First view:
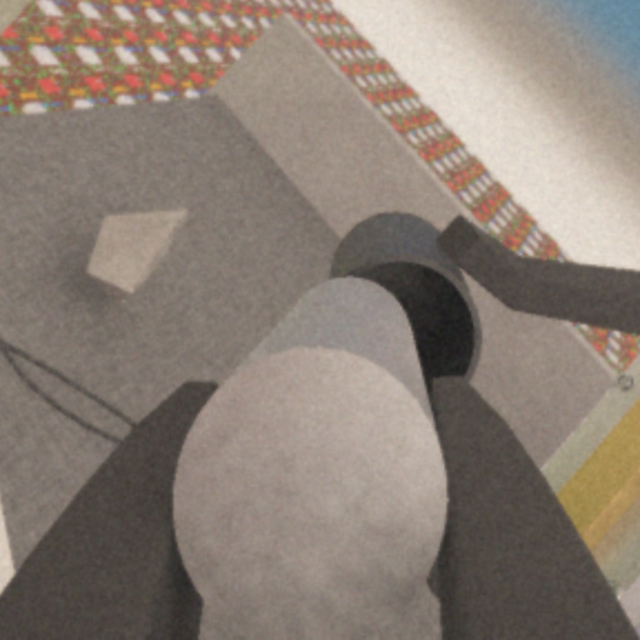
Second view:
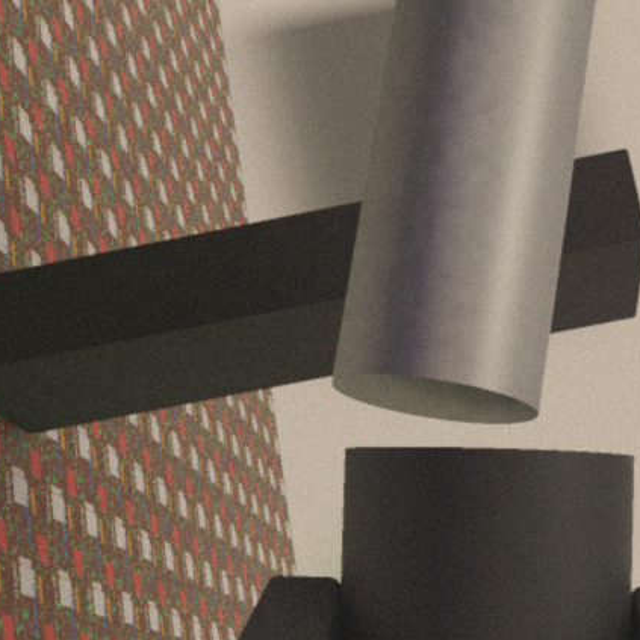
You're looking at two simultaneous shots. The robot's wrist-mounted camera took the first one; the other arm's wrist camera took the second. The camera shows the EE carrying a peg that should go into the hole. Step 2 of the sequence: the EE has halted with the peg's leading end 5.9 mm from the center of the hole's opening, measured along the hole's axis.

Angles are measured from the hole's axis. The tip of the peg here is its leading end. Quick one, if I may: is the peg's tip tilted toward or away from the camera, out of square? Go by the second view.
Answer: Toward

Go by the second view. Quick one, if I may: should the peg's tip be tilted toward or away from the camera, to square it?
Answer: Away

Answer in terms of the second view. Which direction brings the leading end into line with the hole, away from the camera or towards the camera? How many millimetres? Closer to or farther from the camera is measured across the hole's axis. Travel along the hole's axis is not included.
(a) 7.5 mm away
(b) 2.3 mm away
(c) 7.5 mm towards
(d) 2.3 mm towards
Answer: c

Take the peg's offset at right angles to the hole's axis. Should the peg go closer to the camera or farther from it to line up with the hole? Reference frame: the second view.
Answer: Closer

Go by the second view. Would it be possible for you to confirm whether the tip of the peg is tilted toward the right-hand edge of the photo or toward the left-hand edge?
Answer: It is tilted toward the left-hand edge.

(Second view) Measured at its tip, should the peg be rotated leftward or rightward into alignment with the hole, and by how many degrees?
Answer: Rightward, 7°
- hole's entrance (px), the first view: (400, 337)
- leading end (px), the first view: (347, 345)
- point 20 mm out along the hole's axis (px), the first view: (404, 376)
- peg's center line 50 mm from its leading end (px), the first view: (332, 405)
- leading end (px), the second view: (435, 400)
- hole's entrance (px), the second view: (489, 452)
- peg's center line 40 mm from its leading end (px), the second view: (485, 70)
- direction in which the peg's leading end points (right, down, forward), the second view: [-0.14, 0.98, -0.16]
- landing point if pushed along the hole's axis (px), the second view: (433, 453)
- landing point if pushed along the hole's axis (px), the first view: (348, 335)
